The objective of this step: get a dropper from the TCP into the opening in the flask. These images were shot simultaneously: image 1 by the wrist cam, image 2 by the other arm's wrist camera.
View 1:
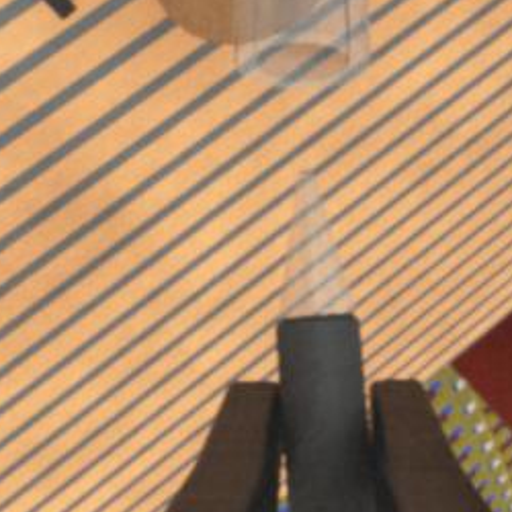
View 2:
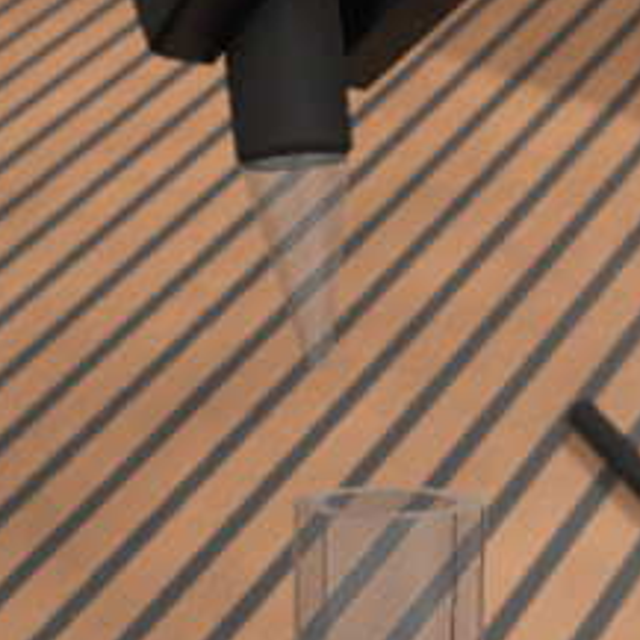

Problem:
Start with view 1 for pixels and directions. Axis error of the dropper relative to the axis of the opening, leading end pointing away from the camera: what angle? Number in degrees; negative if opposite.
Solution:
-5
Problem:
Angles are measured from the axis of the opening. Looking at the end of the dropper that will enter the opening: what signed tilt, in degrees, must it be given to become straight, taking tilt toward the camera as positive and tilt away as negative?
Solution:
-5°
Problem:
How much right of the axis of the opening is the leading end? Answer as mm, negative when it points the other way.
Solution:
0.4
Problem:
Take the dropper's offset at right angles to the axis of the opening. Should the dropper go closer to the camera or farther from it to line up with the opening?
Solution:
Closer
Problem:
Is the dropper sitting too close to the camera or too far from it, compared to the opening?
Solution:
Too far
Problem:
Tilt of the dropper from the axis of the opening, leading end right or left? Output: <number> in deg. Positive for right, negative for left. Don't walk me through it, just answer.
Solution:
-4
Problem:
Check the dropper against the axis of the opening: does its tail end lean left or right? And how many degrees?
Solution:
Right, 4 degrees
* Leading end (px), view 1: (305, 172)
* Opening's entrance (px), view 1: (302, 63)
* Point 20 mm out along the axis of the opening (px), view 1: (302, 200)
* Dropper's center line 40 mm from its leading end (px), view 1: (327, 450)
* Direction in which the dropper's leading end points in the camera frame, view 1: [-0.08, -0.98, 0.18]
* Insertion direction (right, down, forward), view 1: [-0.01, -0.96, 0.28]
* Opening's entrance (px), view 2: (389, 501)
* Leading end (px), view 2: (318, 368)
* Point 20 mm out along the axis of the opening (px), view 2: (391, 299)
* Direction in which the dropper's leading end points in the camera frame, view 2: [0.10, 0.99, 0.10]
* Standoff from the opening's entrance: 12.7 mm
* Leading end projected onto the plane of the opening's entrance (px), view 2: (318, 488)
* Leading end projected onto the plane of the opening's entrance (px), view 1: (305, 92)
